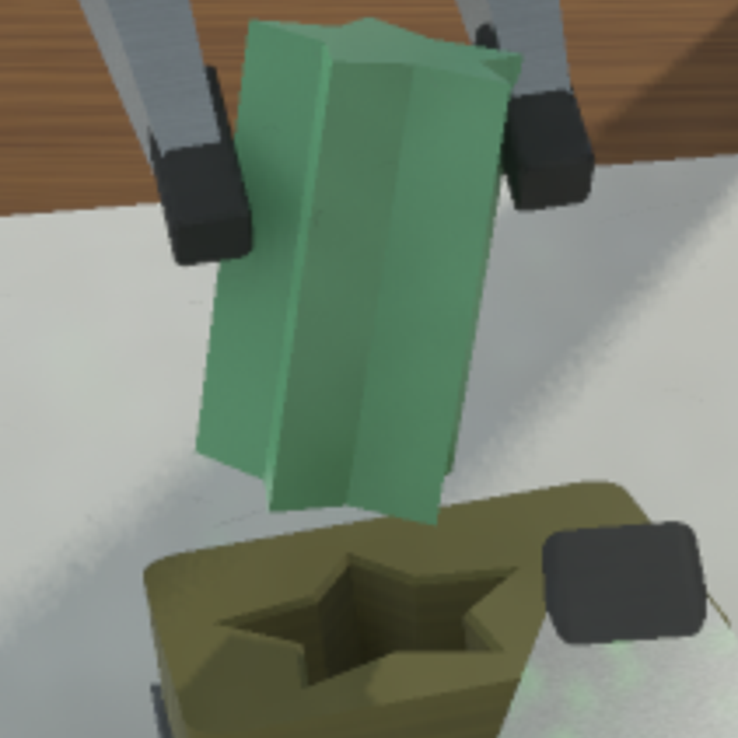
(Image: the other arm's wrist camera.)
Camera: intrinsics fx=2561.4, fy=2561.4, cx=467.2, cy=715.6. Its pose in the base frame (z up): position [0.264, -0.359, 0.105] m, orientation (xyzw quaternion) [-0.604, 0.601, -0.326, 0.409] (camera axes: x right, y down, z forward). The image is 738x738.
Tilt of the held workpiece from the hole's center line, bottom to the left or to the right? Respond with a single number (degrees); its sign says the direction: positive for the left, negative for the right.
15
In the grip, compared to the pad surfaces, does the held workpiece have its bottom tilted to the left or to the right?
Left
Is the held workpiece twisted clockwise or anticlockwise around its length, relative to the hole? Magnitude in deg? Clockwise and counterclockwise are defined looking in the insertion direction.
0 degrees
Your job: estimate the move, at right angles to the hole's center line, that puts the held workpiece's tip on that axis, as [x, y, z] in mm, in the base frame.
[-10.1, -4.7, 0.0]
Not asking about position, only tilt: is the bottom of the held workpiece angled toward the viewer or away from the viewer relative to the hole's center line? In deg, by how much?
Toward, 1 degree
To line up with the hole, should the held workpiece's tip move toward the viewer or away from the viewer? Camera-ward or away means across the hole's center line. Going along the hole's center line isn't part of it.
Toward
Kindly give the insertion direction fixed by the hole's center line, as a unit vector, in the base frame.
[0.00, 0.00, -1.00]
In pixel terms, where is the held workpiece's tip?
[332, 477]
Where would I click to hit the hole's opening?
[377, 614]
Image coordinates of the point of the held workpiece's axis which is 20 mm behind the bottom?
[357, 309]
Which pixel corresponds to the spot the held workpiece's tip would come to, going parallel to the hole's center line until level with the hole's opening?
[346, 580]
